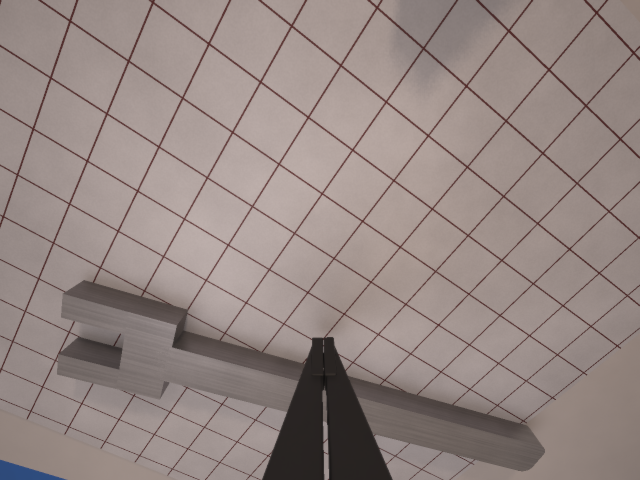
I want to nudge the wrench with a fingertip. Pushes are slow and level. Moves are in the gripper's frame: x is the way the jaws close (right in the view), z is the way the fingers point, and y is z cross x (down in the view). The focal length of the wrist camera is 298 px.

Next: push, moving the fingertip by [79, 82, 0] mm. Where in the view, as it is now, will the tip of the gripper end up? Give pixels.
[448, 449]

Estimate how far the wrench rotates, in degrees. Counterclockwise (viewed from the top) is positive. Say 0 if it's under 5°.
-10

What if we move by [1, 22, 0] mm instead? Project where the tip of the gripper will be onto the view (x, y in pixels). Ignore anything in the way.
[324, 376]
